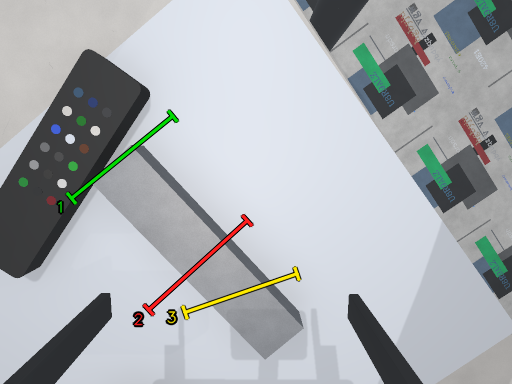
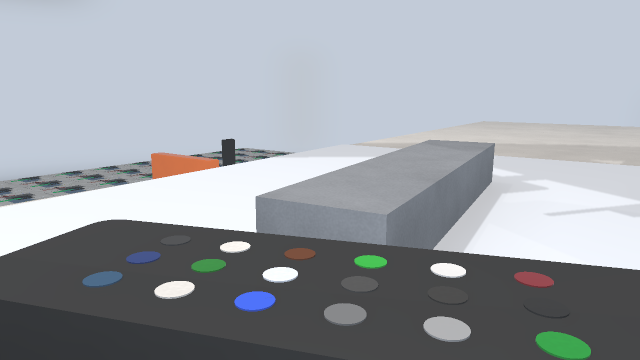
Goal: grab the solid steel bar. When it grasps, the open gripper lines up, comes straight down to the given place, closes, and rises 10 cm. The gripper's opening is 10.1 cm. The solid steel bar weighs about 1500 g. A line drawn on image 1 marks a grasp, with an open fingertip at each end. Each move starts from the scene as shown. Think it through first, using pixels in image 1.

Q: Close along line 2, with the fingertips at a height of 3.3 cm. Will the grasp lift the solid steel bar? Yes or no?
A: Open fingertips: (148, 309) and (247, 220)
Way in: clear.
Between the pads: nothing. They close 0.9 cm short of it.
Answer: No

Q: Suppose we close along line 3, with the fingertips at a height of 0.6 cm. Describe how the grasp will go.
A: Open fingertips: (185, 312) and (296, 273)
Way in: clear.
The fingers overlap it by 1.9 cm from their tips.
Width at the pads: 4.7 cm
Once gripped, the pads press on it about 20° from head-on.
Weight: about 1500 g
Center of mass: (204, 252), 4.9 cm horizontally from the middle of where it's gripped
That's more twist than the pads can resist.
Answer: It swings in the fingers, since they grip too far from its center of mass.
